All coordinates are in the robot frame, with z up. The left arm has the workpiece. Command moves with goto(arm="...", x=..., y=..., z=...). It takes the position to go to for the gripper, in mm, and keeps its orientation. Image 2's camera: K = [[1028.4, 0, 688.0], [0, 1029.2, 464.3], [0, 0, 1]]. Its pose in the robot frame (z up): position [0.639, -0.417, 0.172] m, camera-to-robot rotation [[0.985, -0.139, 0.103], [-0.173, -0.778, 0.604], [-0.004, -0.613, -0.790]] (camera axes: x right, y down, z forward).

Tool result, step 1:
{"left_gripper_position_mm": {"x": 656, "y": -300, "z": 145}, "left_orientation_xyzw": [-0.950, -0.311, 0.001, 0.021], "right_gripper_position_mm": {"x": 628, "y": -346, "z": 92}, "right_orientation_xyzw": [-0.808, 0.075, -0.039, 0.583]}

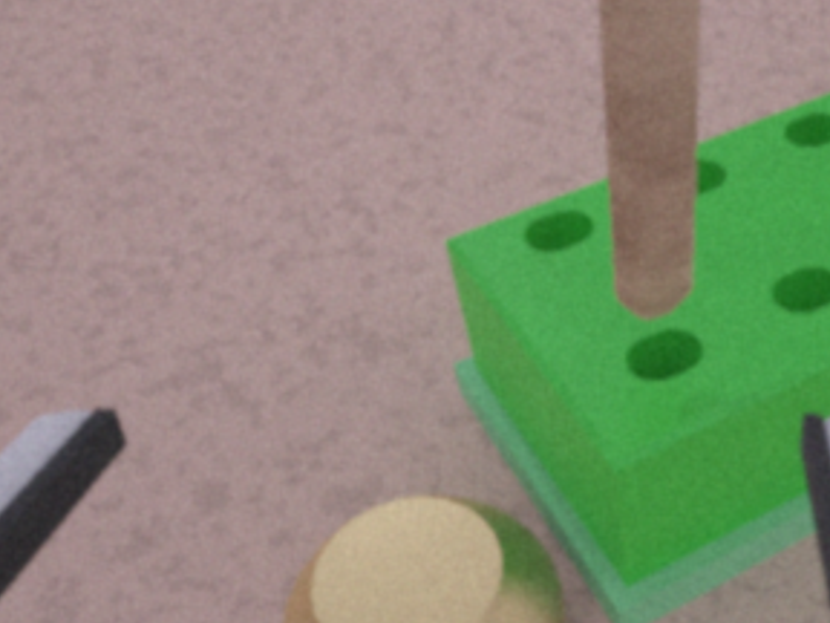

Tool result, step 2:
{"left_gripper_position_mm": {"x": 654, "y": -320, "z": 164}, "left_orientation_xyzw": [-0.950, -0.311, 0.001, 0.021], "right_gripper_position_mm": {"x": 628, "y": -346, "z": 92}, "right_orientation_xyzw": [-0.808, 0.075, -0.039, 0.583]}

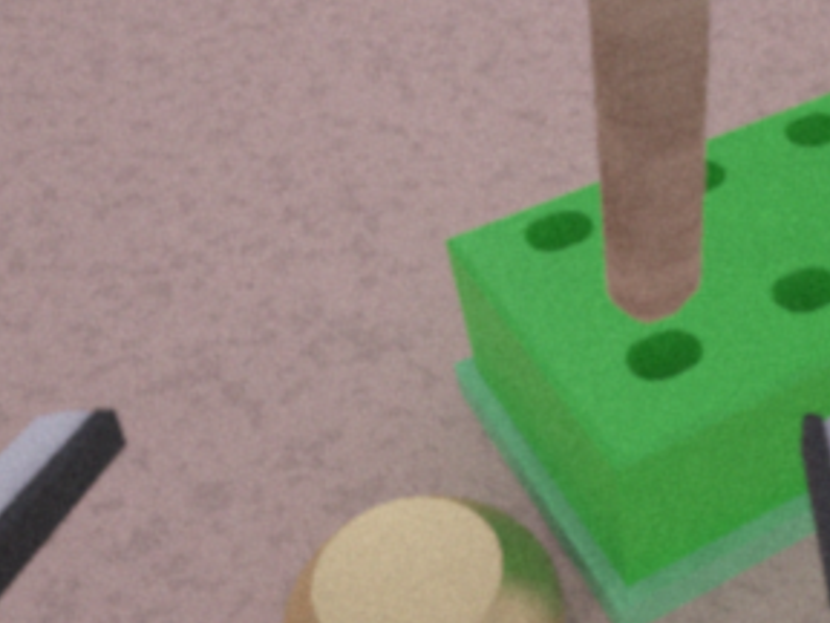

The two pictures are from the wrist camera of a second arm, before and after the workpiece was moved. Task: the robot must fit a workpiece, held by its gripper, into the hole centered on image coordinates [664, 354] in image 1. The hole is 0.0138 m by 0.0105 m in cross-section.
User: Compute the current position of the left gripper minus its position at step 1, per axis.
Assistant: {"x": -2, "y": -20, "z": 19}
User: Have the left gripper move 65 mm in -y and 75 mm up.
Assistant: goto(arm="left", x=654, y=-385, z=239)
